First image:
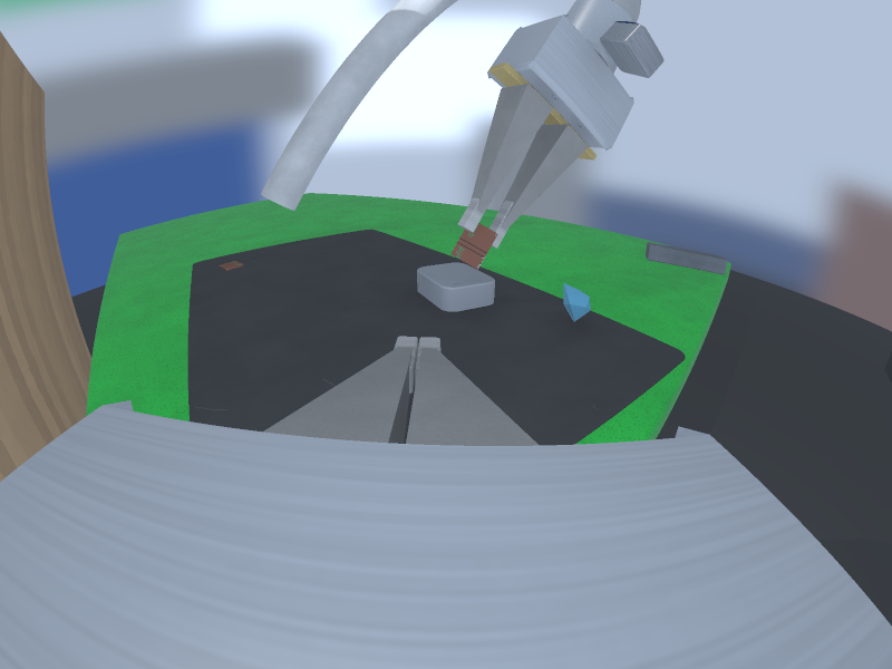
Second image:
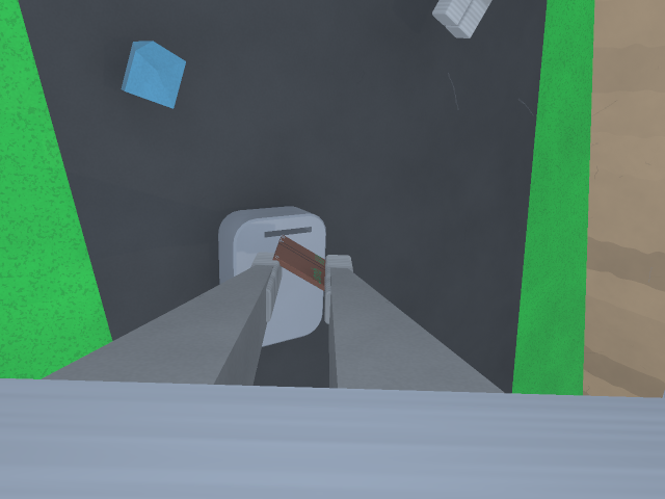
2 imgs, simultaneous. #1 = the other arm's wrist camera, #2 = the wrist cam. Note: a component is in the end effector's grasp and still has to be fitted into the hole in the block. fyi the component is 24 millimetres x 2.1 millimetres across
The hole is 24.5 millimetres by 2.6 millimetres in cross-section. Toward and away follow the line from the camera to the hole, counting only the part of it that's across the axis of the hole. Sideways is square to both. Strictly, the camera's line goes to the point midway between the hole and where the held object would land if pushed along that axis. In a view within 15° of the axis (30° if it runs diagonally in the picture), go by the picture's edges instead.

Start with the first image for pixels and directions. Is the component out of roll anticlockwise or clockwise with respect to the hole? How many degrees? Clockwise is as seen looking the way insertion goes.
30° clockwise
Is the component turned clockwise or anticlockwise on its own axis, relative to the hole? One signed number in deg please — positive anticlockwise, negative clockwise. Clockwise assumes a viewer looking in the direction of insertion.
-30
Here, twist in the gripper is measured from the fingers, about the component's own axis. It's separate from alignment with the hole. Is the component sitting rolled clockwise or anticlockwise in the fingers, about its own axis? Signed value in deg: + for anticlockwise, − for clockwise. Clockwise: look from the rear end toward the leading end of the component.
-30
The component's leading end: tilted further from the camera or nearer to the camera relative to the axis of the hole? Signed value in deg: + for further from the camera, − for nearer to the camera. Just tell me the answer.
-17
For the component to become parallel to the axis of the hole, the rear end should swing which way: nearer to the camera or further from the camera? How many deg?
17° nearer
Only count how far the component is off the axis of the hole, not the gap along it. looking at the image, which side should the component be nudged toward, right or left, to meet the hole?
right
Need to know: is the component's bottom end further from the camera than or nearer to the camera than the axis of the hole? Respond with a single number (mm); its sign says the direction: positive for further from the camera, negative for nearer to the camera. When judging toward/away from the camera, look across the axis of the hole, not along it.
3.9
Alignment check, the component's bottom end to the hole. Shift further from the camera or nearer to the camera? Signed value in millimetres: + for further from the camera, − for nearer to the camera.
-3.9
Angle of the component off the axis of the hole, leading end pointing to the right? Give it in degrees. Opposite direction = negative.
-28
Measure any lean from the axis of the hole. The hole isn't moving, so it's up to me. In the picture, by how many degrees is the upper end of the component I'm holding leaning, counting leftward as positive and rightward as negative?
-28°
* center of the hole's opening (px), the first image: (466, 282)
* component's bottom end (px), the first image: (464, 262)
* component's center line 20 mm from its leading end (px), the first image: (477, 239)
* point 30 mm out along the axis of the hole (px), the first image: (467, 244)
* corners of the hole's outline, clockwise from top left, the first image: (451, 284), (479, 280), (481, 281), (453, 285)
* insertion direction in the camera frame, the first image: [0.00, 0.90, 0.44]
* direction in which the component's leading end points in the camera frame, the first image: [-0.49, 0.86, 0.16]
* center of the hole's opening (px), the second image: (288, 231)
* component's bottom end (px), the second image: (305, 250)
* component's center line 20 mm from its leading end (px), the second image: (302, 264)
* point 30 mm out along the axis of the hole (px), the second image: (323, 249)
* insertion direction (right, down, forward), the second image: [-0.55, -0.27, 0.79]
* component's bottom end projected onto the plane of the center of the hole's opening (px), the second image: (288, 241)
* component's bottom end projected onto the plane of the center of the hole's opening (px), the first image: (463, 281)
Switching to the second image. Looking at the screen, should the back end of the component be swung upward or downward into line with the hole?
upward
